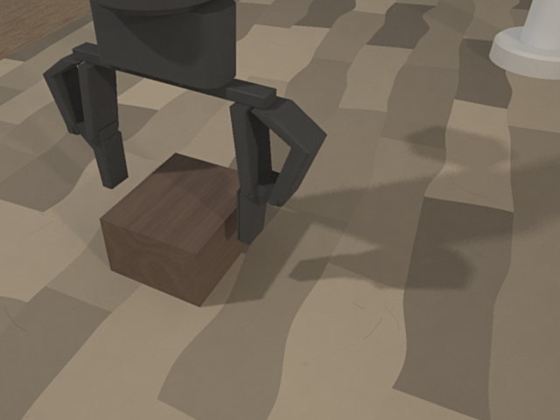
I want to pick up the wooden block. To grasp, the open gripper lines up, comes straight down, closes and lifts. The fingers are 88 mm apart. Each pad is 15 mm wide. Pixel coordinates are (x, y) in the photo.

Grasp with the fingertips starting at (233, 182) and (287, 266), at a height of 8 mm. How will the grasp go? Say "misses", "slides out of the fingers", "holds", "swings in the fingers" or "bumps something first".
slides out of the fingers
